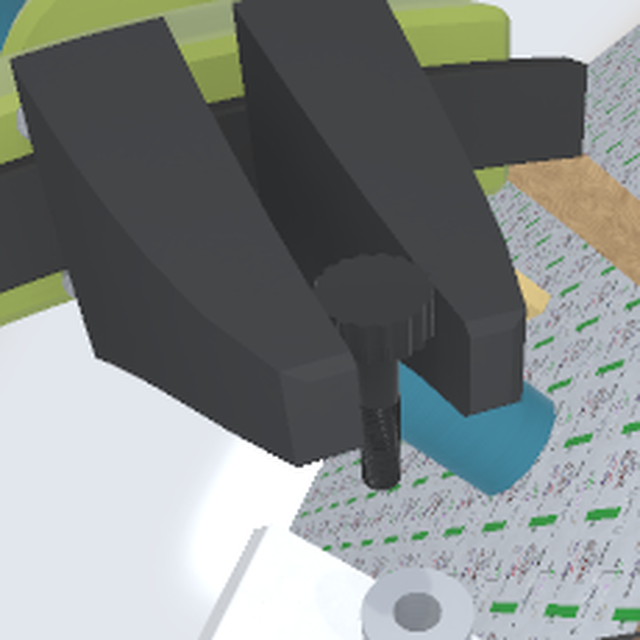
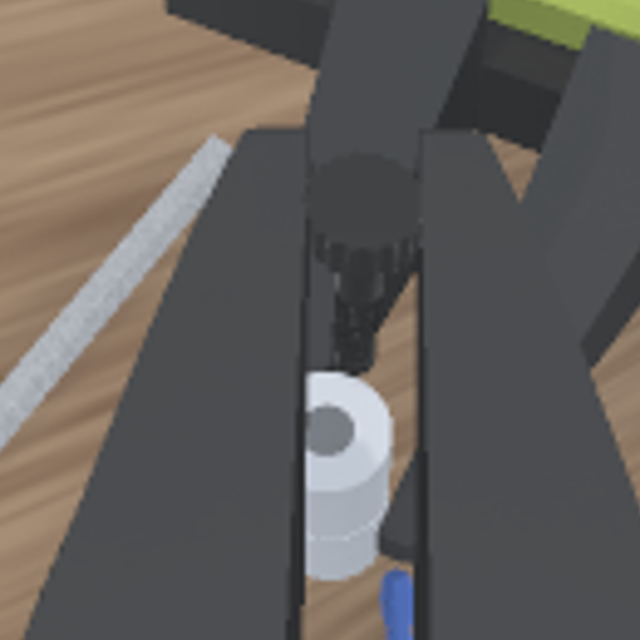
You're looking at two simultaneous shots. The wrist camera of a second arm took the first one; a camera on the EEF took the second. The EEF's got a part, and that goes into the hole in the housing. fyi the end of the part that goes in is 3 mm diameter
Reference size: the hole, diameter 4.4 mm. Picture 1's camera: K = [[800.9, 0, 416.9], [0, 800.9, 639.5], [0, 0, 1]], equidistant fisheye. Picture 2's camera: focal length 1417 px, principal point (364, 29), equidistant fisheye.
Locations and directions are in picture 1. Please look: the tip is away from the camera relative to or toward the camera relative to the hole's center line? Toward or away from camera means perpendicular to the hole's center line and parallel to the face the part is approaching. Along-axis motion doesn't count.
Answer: Away

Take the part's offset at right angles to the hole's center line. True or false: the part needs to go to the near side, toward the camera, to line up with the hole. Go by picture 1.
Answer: True

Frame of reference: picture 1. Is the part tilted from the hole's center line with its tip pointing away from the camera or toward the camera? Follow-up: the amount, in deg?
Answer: Away, 6°

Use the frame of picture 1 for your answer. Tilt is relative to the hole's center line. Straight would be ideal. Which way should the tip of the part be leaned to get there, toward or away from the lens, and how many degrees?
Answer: Toward the lens, 6°

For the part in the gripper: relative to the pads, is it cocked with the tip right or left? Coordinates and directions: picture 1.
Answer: Right
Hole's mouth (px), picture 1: (417, 611)
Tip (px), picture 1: (381, 476)
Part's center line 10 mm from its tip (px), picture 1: (377, 380)
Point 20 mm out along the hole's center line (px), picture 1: (417, 449)
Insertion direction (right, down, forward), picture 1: [0.00, 0.54, 0.84]
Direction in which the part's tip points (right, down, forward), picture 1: [-0.01, 0.46, 0.89]
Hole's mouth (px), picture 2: (326, 430)
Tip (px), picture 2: (353, 358)
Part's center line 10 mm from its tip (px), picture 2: (359, 275)
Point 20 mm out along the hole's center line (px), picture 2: (321, 312)
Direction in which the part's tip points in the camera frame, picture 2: [-0.04, 0.70, 0.72]
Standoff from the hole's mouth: 16.6 mm
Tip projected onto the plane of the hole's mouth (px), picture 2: (353, 451)
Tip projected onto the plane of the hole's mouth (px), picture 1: (388, 605)

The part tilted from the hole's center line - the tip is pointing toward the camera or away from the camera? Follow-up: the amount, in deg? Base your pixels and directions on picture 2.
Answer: Toward, 5°

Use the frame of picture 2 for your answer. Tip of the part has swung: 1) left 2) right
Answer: 1

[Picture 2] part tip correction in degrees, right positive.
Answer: 2
